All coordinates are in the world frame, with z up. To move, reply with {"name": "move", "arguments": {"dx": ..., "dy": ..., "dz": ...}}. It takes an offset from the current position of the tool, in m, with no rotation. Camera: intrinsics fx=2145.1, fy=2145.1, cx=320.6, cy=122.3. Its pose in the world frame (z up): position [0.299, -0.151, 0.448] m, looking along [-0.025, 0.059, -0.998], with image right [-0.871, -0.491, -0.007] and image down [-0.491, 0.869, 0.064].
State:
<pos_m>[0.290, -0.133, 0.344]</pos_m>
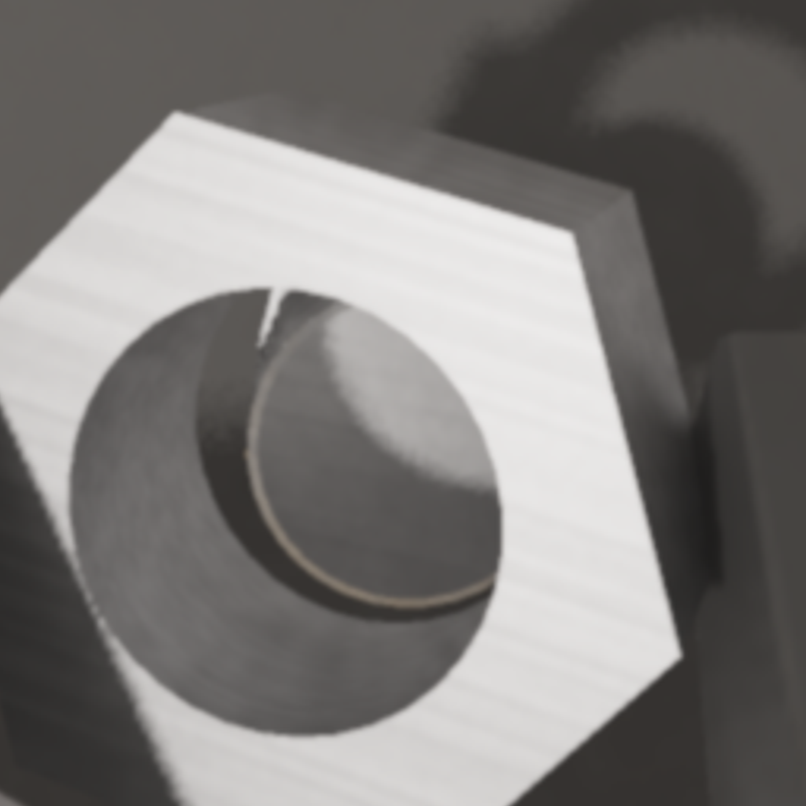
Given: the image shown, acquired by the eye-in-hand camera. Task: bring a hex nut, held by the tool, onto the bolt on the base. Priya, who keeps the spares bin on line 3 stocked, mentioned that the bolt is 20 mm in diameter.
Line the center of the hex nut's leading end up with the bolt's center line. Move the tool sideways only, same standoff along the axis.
{"name": "move", "arguments": {"dx": -0.004, "dy": 0.002, "dz": 0.000}}
